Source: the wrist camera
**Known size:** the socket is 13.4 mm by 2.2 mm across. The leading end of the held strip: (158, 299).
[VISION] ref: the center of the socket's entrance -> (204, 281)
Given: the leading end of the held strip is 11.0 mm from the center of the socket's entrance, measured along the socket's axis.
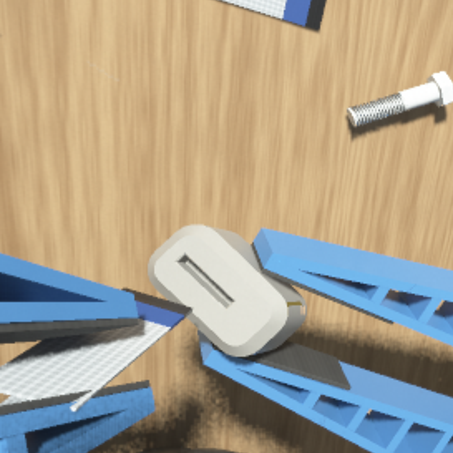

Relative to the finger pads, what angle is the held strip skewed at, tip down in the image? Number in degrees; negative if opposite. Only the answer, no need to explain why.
-21
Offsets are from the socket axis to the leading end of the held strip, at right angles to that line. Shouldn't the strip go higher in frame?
Yes
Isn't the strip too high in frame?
No
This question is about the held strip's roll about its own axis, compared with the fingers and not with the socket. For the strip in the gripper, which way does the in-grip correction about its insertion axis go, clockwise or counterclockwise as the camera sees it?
counterclockwise
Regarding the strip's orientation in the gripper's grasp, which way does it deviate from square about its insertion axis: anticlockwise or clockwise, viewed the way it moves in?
Clockwise
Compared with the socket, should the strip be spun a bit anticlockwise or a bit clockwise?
clockwise
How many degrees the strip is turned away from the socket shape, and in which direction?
25° counterclockwise
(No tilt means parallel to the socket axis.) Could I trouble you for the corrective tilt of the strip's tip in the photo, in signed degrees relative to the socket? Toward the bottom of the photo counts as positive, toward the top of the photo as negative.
+19°
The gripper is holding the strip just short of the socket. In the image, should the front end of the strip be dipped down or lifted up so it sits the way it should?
down
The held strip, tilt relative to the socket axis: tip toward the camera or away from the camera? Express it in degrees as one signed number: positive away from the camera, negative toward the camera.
+2
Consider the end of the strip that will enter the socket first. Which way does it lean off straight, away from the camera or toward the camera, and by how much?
Away from the camera, 2°
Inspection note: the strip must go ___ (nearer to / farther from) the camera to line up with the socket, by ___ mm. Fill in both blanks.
Nearer to, 3.6 mm
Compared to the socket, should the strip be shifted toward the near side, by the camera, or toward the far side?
Toward the near side, 3.6 mm.
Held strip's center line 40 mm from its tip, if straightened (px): (1, 303)
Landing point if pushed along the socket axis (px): (186, 299)
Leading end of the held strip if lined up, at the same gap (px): (179, 280)
